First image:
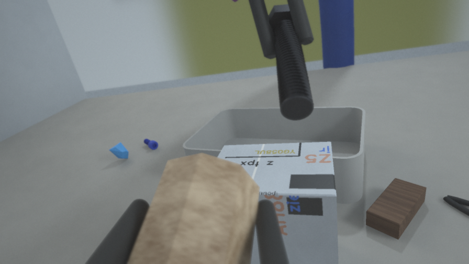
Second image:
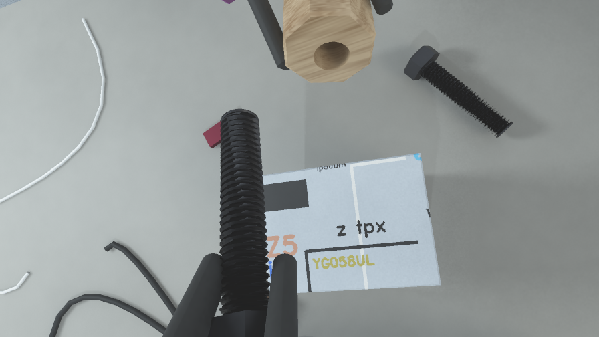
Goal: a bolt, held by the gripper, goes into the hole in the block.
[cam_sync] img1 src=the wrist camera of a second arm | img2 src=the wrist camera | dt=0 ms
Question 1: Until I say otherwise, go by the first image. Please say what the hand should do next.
Tilt the bolt's back end 6° right and 2° to the near side, pivoting on its tip. Move the bolt 25.3 mm left and 14.6 mm to the far side. Then push it straight in.
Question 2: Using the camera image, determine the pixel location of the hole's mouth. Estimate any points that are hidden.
[211, 183]
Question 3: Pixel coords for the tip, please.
[296, 109]
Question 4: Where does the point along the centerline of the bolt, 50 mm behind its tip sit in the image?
[286, 37]
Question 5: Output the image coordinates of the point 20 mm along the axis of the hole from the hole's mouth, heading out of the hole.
[222, 138]
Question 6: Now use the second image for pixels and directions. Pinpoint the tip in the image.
[239, 120]
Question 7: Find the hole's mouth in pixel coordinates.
[331, 56]
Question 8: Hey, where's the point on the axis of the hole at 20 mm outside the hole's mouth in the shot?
[334, 101]
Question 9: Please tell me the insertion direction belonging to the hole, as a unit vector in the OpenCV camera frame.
[0.00, -0.86, 0.50]
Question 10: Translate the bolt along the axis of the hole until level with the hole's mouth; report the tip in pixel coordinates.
[246, 60]
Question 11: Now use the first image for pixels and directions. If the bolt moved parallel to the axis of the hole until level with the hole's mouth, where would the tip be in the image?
[295, 172]
